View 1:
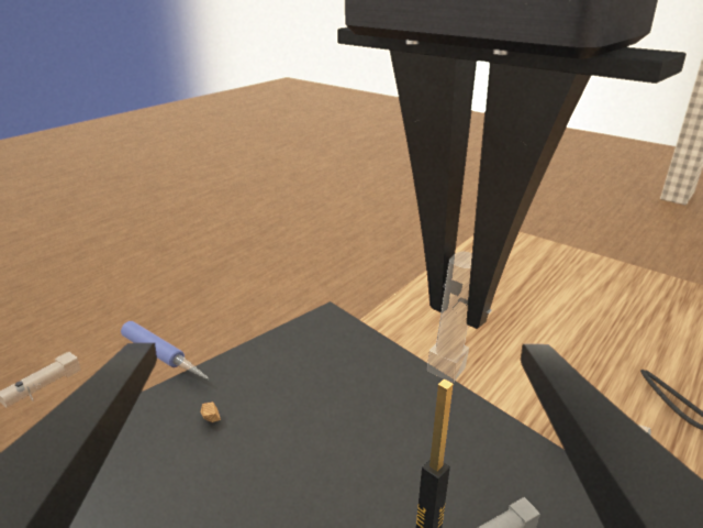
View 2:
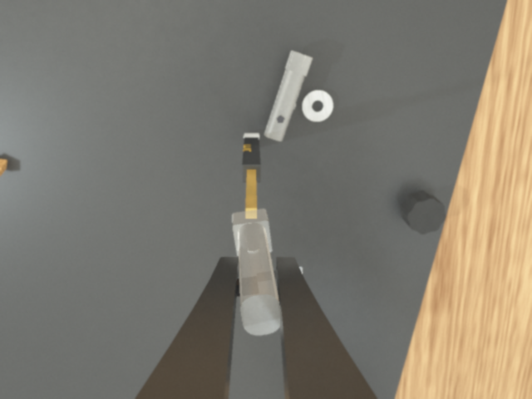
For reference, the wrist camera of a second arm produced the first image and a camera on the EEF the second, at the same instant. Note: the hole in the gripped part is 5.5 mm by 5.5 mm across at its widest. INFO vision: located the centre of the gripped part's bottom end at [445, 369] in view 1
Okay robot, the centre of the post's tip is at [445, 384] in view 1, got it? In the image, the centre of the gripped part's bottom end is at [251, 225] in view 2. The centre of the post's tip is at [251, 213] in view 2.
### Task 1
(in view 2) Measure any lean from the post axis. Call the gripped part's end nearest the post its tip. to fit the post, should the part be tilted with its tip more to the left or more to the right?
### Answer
right
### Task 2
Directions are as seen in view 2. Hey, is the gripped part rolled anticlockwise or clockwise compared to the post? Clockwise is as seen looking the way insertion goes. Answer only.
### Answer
Anticlockwise
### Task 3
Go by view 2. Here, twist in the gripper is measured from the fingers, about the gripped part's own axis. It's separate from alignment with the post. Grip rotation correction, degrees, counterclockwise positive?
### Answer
-7°
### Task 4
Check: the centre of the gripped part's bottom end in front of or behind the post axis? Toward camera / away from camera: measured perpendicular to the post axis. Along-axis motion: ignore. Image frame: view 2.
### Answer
Behind
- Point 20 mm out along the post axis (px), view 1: [449, 351]
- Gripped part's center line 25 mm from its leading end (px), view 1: [453, 327]
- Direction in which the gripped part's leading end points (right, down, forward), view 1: [-0.05, 0.85, 0.52]
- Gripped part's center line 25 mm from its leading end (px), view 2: [254, 254]
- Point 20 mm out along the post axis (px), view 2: [251, 233]
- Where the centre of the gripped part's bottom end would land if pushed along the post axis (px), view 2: [251, 216]
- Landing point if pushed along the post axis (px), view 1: [444, 385]
